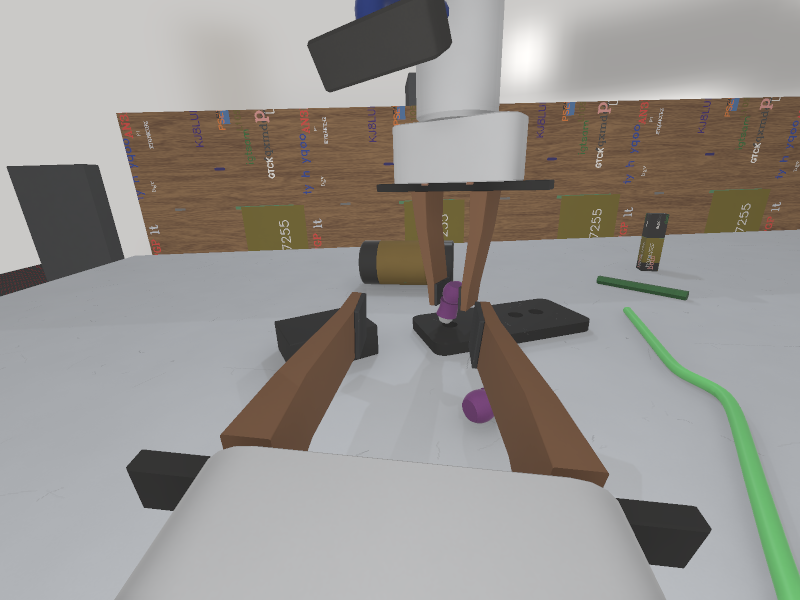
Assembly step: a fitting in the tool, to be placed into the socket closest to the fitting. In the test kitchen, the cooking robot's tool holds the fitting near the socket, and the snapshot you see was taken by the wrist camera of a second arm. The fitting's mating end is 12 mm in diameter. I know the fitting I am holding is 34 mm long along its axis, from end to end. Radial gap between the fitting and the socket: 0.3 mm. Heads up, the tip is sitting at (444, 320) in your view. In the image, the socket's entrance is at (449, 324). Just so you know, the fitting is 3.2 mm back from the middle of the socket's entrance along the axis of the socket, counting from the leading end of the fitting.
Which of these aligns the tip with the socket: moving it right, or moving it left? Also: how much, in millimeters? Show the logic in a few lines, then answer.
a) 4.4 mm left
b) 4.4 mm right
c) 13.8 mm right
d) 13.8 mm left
Tip at (444, 320), socket at (449, 324)
Gap along the axis ≈ 3.2 mm
Pushed straight in, it lands at (444, 323)
Its miss has a component of 5.3 px left
Scale that way ≈ 1.21 px/mm
Offset = 5.3 / 1.21 = 4.4 mm
=> b

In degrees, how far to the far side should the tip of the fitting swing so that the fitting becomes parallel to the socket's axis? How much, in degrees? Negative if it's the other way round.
-9

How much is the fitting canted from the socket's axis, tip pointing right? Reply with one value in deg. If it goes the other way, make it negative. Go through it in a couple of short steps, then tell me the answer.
Tip at (444, 320)
30 mm back along its center line: (454, 289)
If it were straight, that would be at (444, 285)
The difference has a component of 9.9 px right
At about 1.27 px/mm, that's 9.9 / 1.27 = 7.8 mm
Its rear end leans asin(7.8 / 30) = 15° that way, so its tip points left
=> -15
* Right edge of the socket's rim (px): (457, 324)
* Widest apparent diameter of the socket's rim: 15 px
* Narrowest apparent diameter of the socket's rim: 6 px
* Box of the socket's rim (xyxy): [442, 321, 457, 327]
